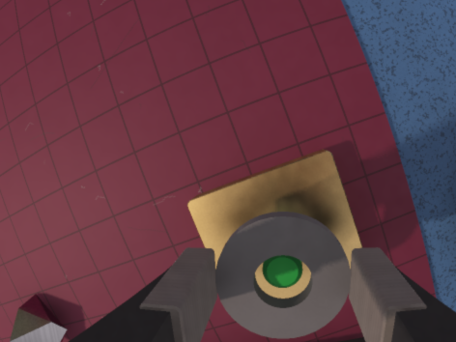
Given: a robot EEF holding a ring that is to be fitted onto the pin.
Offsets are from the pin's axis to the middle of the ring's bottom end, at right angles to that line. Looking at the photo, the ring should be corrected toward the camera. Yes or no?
Yes
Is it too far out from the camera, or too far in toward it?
Too far out from the camera, 1 mm.
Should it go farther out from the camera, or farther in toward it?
Farther in toward the camera, 1 mm.
